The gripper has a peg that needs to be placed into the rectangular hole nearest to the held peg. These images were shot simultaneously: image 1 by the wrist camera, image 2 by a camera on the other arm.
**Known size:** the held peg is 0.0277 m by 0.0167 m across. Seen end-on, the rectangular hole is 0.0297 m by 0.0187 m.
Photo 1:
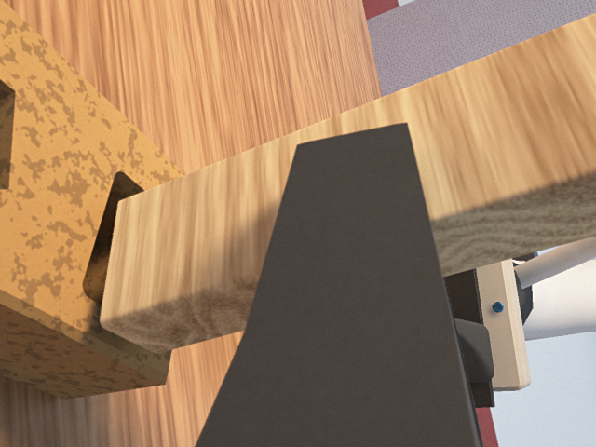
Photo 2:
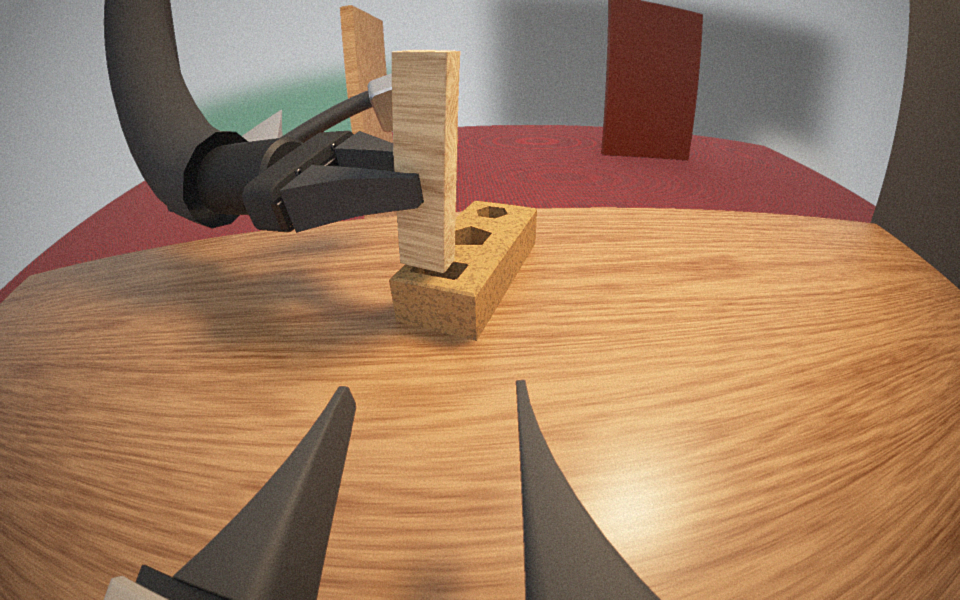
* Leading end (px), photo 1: [139, 275]
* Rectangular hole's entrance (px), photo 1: [132, 248]
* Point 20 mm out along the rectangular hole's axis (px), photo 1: [211, 225]
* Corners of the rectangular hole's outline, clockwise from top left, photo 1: [117, 167], [173, 214], [148, 332], [79, 292]
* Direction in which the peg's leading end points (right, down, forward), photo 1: [-0.89, 0.30, 0.34]
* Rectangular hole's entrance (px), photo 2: [439, 267]
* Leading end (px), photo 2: [427, 260]
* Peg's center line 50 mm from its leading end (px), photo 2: [425, 177]
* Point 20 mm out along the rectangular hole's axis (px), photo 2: [436, 235]
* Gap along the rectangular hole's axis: 0.0036 m
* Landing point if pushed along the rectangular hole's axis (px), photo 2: [427, 265]
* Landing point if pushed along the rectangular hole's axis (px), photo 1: [125, 279]
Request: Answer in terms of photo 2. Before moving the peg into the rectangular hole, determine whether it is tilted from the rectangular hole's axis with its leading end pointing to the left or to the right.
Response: Left
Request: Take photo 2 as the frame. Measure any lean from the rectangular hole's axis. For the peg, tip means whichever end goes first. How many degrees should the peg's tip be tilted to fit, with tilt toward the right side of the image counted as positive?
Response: 4°
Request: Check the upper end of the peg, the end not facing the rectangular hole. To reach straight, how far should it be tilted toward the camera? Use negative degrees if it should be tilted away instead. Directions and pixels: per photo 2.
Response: -4°
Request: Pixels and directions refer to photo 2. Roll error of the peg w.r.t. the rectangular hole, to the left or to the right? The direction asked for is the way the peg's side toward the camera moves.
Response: Right
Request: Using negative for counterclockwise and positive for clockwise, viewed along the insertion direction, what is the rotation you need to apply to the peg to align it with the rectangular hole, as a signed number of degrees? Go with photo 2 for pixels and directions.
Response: +3°
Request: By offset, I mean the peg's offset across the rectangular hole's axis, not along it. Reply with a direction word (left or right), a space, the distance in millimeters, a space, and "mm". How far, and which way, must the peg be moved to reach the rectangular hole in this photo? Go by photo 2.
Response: right 6.3 mm
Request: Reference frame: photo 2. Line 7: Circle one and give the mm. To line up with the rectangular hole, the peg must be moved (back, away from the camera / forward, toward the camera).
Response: Forward, toward the camera, 3.4 mm
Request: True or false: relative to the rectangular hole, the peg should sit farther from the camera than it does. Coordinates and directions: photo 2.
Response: False
